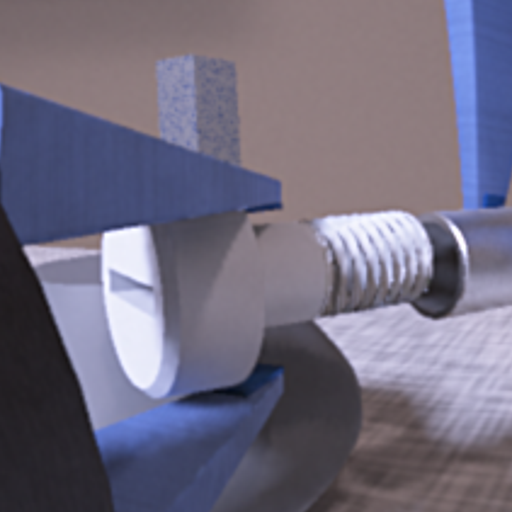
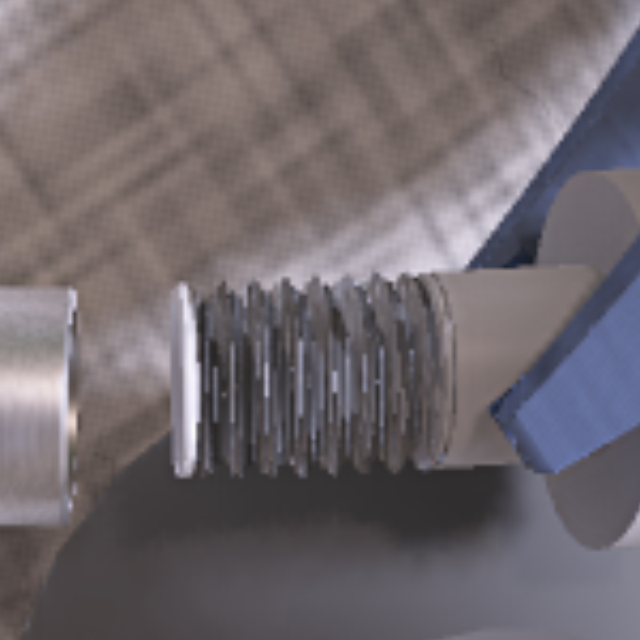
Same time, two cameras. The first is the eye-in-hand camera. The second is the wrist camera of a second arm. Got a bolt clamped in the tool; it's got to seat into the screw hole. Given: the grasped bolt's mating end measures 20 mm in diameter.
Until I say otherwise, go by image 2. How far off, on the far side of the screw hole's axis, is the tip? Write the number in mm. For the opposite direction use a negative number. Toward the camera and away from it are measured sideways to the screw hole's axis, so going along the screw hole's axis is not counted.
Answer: -4

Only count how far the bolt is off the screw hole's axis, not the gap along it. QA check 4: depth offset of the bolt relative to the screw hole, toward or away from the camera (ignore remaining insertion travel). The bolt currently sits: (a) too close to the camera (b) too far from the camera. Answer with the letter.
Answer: a

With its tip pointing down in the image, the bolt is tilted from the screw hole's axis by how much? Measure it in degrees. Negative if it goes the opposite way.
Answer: +2
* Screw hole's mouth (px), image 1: [429, 266]
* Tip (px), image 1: [403, 257]
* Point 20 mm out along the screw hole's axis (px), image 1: [357, 274]
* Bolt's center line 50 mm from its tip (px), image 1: [184, 284]
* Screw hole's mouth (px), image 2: [73, 407]
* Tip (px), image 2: [175, 381]
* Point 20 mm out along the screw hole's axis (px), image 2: [265, 408]
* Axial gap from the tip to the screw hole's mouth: 10 mm
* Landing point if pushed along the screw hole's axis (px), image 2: [71, 380]
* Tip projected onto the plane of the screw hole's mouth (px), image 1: [439, 253]

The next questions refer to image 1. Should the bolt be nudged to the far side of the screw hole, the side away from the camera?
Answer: Yes
